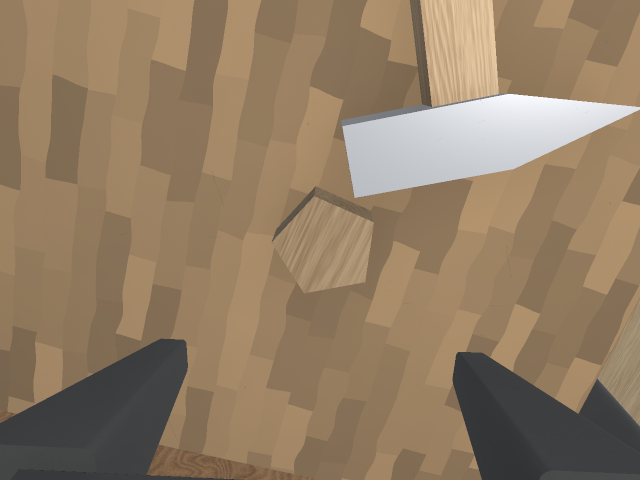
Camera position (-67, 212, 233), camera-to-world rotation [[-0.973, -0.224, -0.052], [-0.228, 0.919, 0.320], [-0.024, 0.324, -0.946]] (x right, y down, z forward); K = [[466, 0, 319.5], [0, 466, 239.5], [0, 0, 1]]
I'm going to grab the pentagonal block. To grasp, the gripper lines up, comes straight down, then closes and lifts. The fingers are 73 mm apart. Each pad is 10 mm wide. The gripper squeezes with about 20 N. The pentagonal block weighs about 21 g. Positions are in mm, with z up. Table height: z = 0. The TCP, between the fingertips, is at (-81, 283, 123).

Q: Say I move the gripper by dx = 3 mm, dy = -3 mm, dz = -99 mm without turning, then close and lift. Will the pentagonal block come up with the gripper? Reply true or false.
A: false

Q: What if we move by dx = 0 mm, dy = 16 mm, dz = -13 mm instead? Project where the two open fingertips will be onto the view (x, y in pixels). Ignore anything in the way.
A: (191, 375) and (426, 386)

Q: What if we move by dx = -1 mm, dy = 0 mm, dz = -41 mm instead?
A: (223, 291) and (427, 299)

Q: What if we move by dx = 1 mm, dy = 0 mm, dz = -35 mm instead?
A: (213, 297) and (425, 306)

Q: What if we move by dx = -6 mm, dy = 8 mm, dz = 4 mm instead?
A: (200, 391) and (469, 403)

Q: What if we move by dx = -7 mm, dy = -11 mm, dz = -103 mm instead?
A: (269, 217) and (422, 223)

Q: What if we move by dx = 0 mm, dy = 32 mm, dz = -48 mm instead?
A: (212, 353) and (397, 362)

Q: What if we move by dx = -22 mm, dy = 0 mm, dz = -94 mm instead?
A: (293, 252) and (449, 259)
